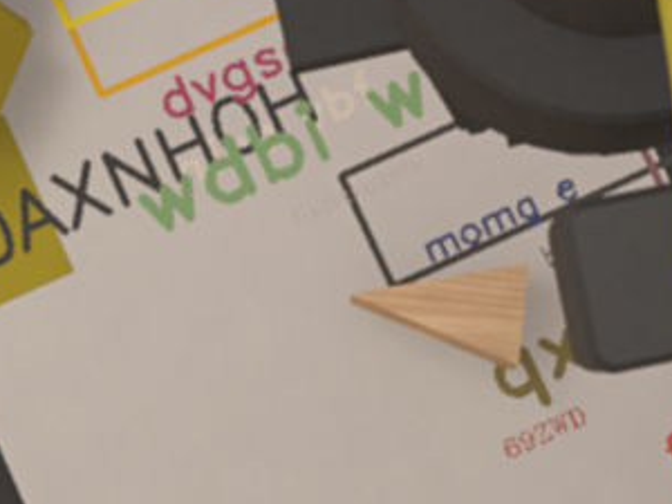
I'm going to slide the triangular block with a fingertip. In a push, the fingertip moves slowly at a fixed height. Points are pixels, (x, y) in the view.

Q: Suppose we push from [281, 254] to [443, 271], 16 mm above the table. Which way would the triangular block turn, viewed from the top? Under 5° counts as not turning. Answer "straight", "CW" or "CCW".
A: straight
